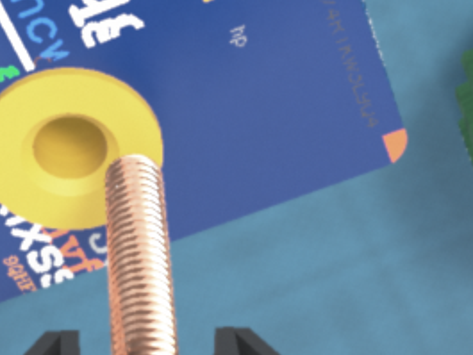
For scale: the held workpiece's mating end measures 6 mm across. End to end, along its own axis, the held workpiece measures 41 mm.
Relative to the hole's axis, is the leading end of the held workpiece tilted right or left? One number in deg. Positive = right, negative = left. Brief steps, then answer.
Leading end at (133, 176)
20 mm back along its center line: (141, 303)
If it were straight, that would be at (141, 303)
The difference has a component of 0.0 px left
At about 11.01 px/mm, that's 0.0 / 11.01 = 0.0 mm
Its rear end leans asin(0.0 / 20) = 0° that way
Answer: 0
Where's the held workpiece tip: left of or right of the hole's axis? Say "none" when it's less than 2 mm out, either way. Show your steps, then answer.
Leading end at (133, 176), hole at (70, 155)
Gap along the axis ≈ 1.5 mm
Pushed straight in, it lands at (132, 168)
Its miss has a component of 62.1 px right
Scale that way ≈ 9.91 px/mm
Offset = 62.1 / 9.91 = 6.3 mm
Answer: Right
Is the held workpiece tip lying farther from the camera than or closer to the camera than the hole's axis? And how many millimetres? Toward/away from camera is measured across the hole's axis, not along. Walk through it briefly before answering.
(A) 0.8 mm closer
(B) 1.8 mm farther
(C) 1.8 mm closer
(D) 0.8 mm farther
Leading end at (133, 176), hole at (70, 155)
Gap along the axis ≈ 1.5 mm
Pushed straight in, it lands at (132, 168)
Its miss has a component of 15.0 px farther from the camera
Scale that way ≈ 8.27 px/mm
Offset = 15.0 / 8.27 = 1.8 mm
Answer: B
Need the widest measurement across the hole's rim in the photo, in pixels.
76
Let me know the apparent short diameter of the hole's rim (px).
63
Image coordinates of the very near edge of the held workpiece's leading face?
(132, 152)
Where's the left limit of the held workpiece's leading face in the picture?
(104, 177)
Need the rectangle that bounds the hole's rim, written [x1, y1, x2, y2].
[32, 123, 108, 186]
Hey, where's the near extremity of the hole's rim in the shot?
(68, 123)
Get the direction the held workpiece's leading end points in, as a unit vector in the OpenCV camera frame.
[-0.06, -0.67, 0.74]
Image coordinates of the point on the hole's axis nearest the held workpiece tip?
(70, 163)
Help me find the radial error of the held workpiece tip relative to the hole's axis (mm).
6.5
